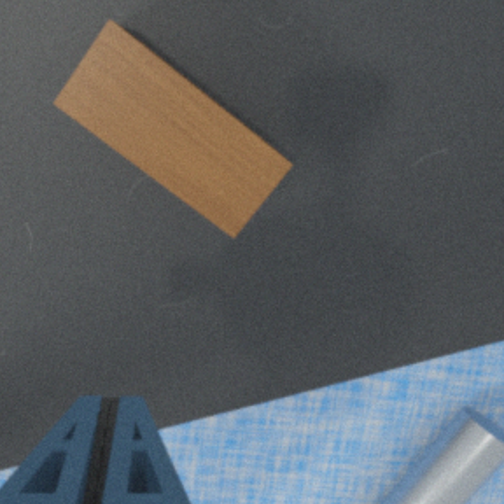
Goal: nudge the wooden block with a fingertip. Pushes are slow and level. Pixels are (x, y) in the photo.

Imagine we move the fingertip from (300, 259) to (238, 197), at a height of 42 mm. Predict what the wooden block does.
It slides along with almost no turn.
